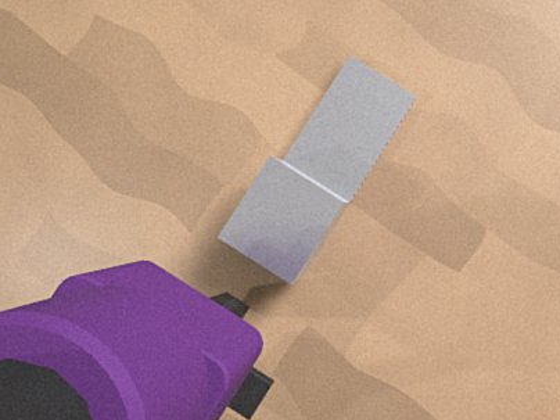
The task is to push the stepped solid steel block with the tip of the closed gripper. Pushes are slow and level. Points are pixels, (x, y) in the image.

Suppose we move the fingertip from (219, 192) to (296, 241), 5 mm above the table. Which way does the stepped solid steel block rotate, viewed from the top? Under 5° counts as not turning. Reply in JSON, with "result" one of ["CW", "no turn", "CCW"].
{"result": "CCW"}
